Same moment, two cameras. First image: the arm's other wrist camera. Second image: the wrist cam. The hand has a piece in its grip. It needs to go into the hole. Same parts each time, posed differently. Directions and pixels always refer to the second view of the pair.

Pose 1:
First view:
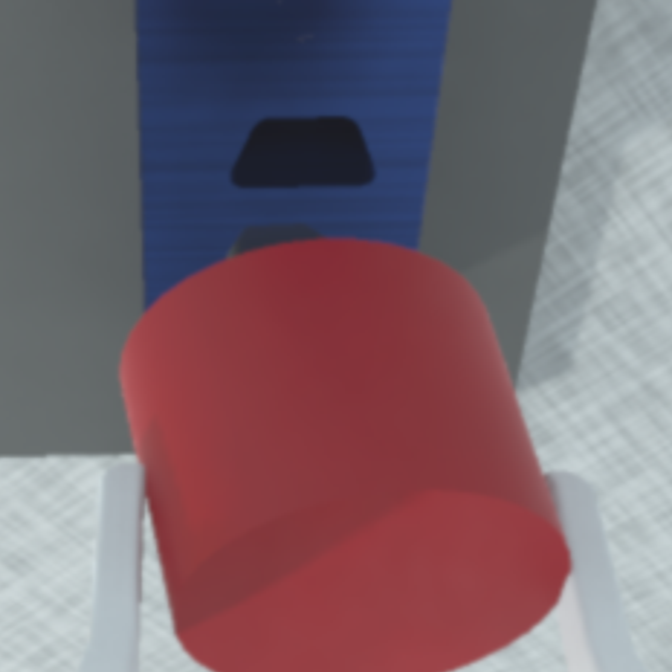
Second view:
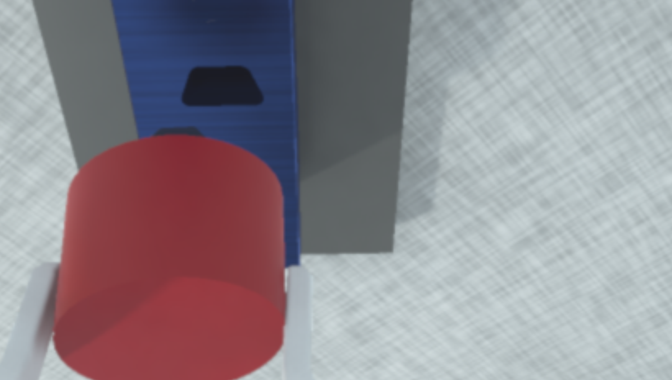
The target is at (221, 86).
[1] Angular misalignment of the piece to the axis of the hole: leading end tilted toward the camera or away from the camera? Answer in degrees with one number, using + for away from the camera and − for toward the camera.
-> -2
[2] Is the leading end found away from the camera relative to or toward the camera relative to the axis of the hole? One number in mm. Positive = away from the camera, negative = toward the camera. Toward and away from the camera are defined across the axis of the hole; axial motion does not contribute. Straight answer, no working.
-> -1.5
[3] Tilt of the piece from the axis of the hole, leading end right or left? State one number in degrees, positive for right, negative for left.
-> -6
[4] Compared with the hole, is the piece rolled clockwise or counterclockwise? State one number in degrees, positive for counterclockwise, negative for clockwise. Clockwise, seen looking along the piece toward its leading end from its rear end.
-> -1
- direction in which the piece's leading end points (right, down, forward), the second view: [-0.12, -0.69, 0.71]

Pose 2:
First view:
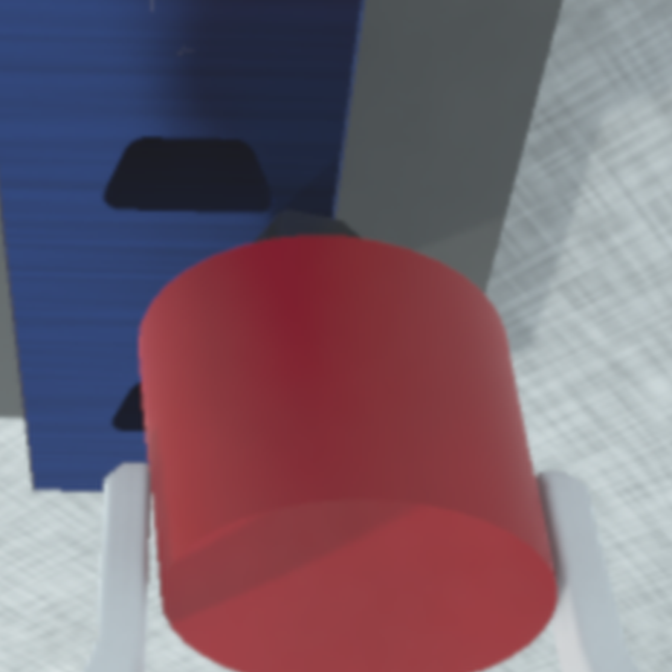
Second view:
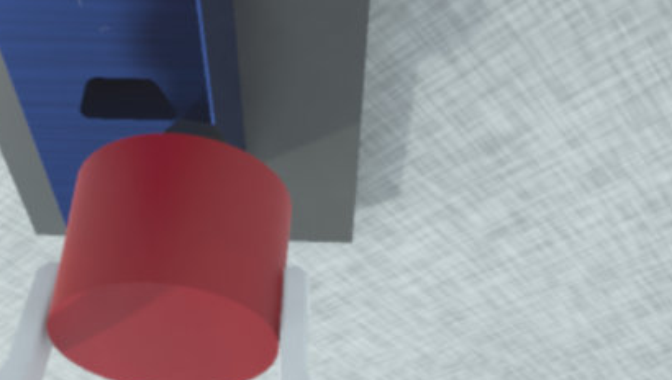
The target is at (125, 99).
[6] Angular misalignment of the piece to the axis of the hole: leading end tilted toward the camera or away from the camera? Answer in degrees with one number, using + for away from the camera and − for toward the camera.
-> 4
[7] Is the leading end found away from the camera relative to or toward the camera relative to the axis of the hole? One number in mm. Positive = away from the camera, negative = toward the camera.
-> 1.5
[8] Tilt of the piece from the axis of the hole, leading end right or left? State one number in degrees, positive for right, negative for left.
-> -1
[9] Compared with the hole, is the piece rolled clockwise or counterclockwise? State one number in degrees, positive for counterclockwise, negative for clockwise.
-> -14
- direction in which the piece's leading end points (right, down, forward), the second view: [-0.02, -0.72, 0.69]

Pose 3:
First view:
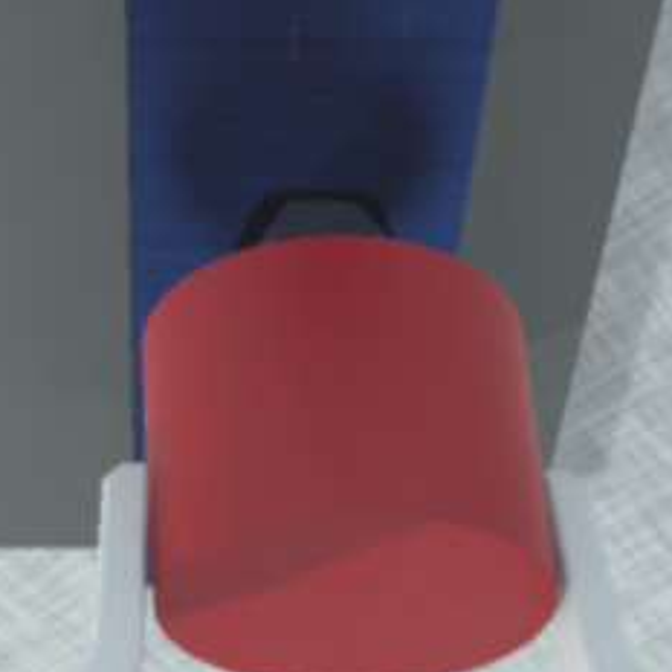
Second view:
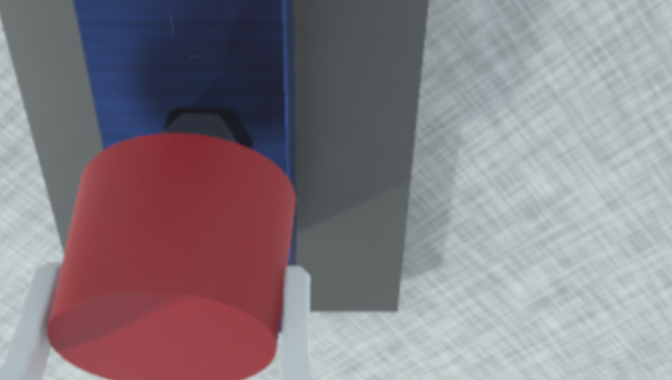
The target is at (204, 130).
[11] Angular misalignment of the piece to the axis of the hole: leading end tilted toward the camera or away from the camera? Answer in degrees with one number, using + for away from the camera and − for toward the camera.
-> -11
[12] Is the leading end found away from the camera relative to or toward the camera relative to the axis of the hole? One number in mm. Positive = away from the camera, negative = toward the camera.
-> -2.4
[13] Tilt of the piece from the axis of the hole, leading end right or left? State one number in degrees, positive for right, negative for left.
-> -3
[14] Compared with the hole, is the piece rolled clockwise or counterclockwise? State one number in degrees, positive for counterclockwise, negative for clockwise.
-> 0
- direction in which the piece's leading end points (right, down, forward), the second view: [0.01, -0.76, 0.65]

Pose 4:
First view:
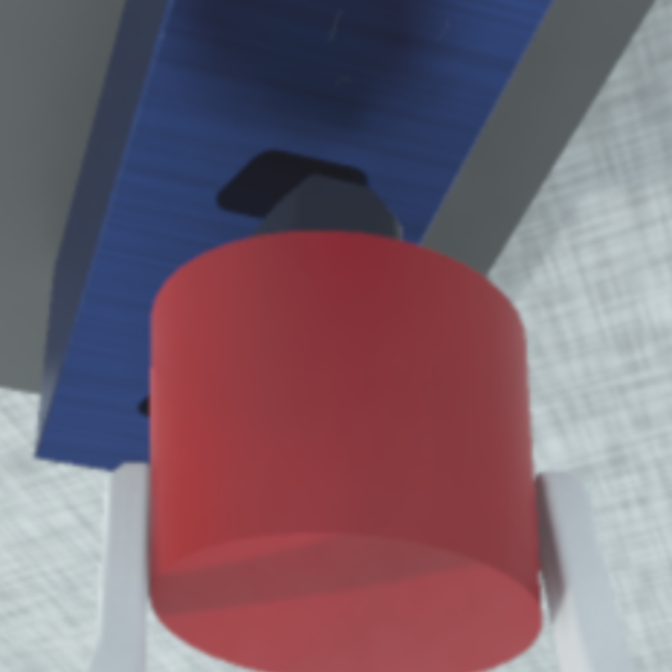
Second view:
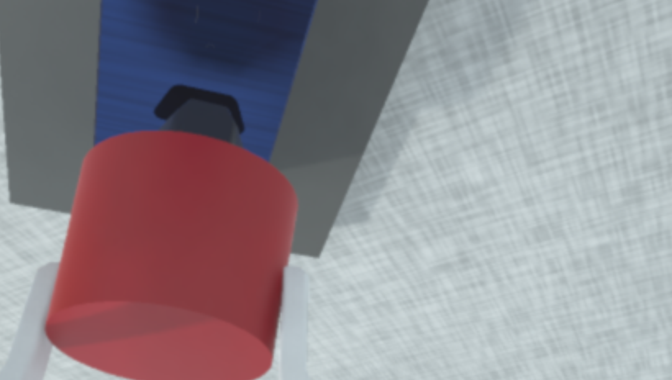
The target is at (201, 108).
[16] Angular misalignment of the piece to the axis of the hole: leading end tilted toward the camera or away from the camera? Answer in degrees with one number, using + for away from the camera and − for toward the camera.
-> -5
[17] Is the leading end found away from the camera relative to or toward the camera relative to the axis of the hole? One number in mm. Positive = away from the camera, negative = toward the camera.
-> -6.4
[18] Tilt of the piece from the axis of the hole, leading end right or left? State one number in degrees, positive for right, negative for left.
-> 1
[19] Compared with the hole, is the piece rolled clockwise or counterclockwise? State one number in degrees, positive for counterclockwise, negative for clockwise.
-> -1
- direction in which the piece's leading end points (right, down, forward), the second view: [0.05, -0.81, 0.58]
